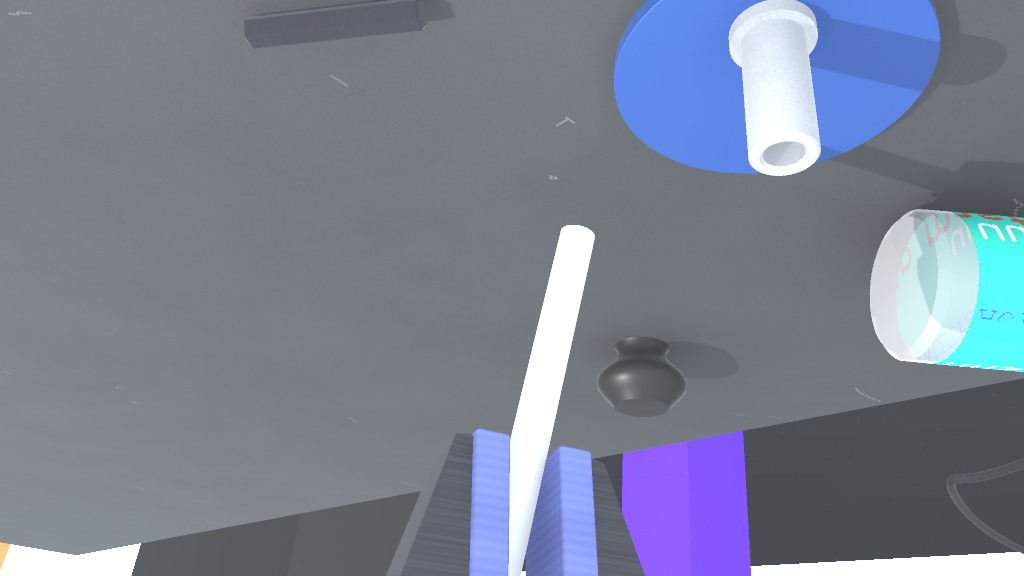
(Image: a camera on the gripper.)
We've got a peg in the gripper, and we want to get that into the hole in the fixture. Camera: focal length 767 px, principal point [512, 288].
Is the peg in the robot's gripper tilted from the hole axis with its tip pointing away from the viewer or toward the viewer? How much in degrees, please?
toward, 1 deg

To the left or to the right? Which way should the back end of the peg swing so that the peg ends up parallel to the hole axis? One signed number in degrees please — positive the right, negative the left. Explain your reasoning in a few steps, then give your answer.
Tip at [577, 234]
50 mm back along its center line: [519, 488]
If it were straight, that would be at [563, 493]
The difference has a component of 45.6 px to the left
At about 5.99 px/mm, that's 45.6 / 5.99 = 7.6 mm
Its back end leans asin(7.6 / 50) = 9° that way, so its tip points to the right
Answer: +9

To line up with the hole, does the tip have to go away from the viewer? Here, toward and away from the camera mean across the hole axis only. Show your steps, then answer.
Tip at [577, 234], hole at [784, 156]
Gap along the axis ≈ 5.4 mm
Pushed straight in, it lands at [579, 211]
Its miss has a component of 45.5 px away from the viewer
Scale that way ≈ 3.21 px/mm
Offset = 45.5 / 3.21 = 14.2 mm
Answer: no

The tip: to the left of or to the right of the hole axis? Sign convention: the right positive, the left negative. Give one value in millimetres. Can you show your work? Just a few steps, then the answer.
Tip at [577, 234], hole at [784, 156]
Gap along the axis ≈ 5.4 mm
Pushed straight in, it lands at [579, 211]
Its miss has a component of 205.2 px to the left
Scale that way ≈ 5.56 px/mm
Offset = 205.2 / 5.56 = 36.9 mm
Answer: -36.9
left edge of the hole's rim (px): [763, 157]
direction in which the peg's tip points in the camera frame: [0.23, -0.88, 0.42]
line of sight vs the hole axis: 53 deg
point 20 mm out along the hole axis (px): [794, 257]
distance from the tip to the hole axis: 39.5 mm
